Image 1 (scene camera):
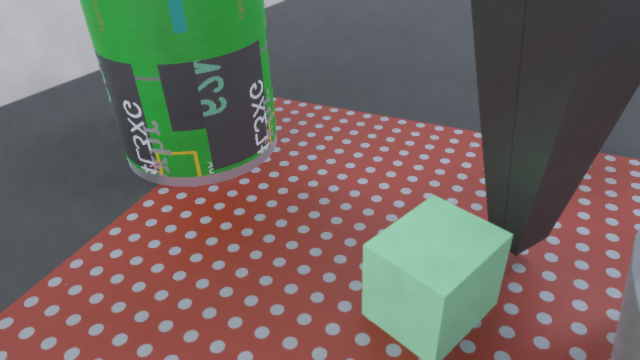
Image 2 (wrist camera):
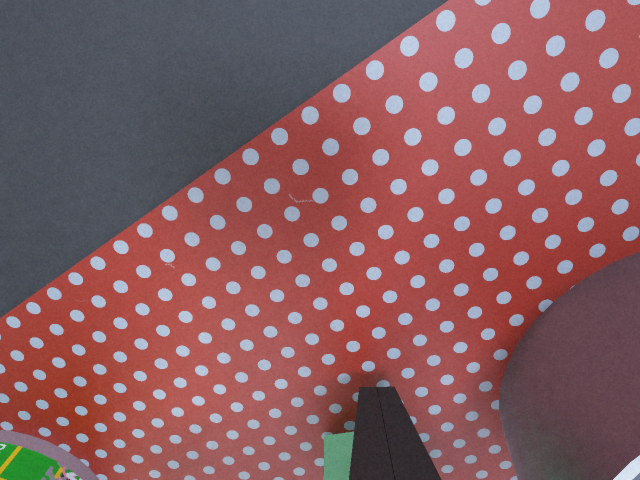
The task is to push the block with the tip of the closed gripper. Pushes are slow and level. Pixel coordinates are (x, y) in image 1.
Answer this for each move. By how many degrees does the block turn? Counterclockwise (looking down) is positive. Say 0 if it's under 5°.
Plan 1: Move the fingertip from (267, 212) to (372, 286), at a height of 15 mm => 22
